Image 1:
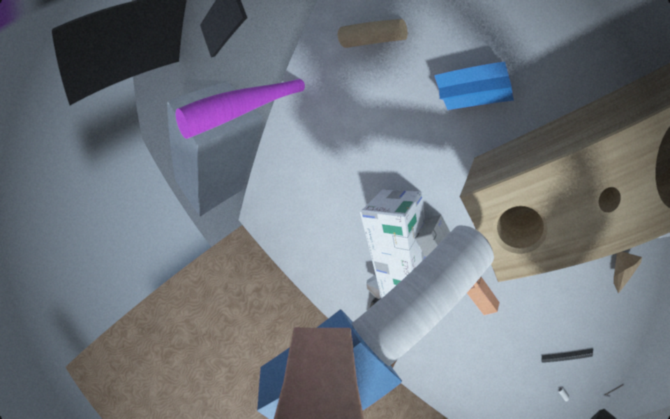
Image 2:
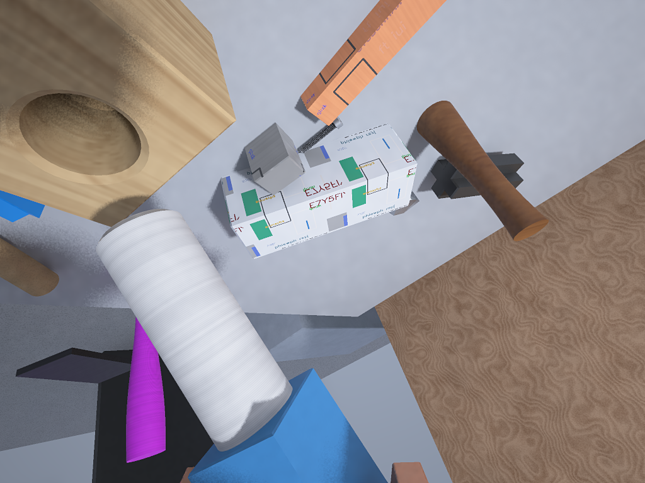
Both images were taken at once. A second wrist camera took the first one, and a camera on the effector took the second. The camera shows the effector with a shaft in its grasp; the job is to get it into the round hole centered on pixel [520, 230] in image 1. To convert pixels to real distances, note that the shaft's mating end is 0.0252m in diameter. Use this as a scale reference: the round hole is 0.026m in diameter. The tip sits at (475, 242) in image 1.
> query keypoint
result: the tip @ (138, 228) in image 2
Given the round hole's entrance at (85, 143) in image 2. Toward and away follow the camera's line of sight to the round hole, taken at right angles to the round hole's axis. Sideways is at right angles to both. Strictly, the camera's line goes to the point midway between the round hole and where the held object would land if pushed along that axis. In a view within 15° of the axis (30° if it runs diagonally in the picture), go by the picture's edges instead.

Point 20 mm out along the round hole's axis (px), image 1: (518, 256)
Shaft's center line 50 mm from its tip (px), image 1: (400, 319)
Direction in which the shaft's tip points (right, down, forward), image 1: [0.77, -0.62, 0.16]
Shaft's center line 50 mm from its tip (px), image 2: (226, 366)
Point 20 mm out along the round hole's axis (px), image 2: (77, 197)
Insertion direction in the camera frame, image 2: [-0.31, -0.80, 0.51]
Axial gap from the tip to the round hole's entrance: 14.0 mm
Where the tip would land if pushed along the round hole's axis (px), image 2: (138, 195)
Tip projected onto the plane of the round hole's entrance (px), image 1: (479, 226)

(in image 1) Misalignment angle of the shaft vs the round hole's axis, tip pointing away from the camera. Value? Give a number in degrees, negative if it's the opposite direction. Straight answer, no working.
-17

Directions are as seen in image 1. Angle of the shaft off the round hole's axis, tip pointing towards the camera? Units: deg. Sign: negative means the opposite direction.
17

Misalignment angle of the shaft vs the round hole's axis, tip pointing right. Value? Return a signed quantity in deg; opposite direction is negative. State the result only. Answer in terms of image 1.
25

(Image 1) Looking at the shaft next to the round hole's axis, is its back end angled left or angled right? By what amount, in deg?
Left, 25°

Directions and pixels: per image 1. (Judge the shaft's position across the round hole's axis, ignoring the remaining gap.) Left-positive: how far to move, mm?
-22.3 mm

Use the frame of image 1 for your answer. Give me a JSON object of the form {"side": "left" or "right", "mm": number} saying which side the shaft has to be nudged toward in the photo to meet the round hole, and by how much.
{"side": "right", "mm": 22.3}

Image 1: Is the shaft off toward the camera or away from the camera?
away from the camera

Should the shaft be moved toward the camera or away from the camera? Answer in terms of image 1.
toward the camera

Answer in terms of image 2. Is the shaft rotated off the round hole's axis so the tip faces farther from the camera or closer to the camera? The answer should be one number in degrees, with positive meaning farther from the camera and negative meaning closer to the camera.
-12
